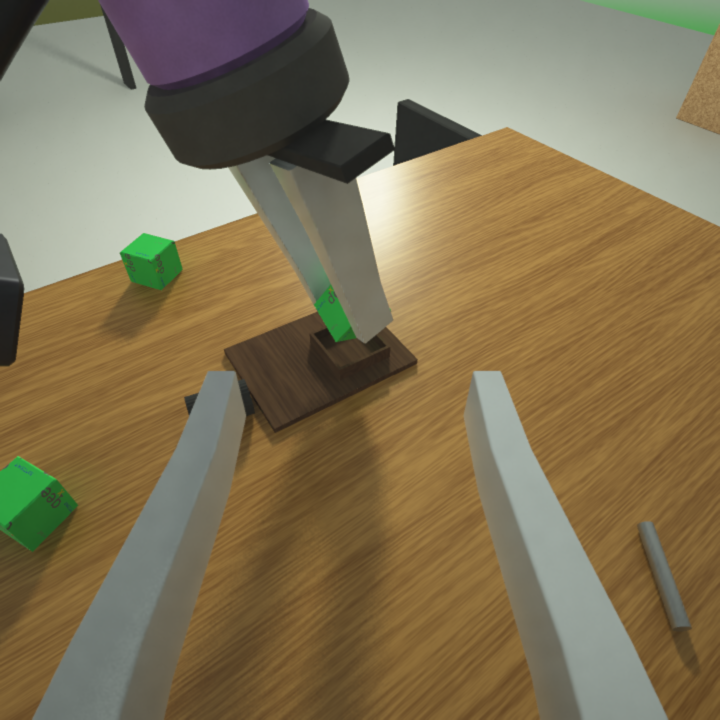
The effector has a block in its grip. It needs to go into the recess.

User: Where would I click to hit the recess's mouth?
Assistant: (349, 339)
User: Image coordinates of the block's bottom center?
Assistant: (339, 321)
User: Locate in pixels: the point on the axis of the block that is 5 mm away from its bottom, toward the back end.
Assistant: (344, 316)
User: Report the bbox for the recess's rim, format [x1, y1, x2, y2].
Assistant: [313, 315, 386, 367]
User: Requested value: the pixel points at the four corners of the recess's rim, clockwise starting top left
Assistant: (313, 333), (357, 315), (386, 345), (340, 367)
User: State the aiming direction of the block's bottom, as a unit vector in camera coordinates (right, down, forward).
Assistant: [-0.57, 0.54, 0.62]
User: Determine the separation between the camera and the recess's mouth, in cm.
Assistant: 28.5 cm
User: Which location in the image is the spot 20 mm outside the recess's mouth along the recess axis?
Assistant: (349, 313)
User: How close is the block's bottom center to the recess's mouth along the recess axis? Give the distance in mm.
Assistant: 15.7 mm
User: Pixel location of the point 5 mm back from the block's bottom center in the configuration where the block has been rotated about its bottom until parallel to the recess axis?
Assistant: (339, 314)
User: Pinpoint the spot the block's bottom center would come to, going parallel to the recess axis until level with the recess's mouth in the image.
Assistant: (340, 342)
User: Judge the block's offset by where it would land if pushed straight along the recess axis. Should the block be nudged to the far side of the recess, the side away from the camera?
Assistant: Yes
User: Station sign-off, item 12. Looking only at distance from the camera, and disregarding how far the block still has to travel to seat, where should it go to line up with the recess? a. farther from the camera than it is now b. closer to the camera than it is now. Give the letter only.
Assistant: a
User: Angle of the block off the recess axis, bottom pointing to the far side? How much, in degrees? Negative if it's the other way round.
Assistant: +2.0
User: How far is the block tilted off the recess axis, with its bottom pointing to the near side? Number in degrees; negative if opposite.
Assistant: -2.0
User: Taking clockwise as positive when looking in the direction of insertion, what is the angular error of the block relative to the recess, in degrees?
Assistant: -5.3°
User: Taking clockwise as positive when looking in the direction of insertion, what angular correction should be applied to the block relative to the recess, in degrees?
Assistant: 5.3°
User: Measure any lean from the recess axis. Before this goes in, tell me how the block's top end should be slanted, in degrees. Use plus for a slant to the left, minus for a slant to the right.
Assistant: +33.6°
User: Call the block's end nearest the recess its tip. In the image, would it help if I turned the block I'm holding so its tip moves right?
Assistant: Yes
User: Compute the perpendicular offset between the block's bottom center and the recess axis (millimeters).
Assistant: 5.7
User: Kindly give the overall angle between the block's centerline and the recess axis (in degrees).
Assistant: 33.7
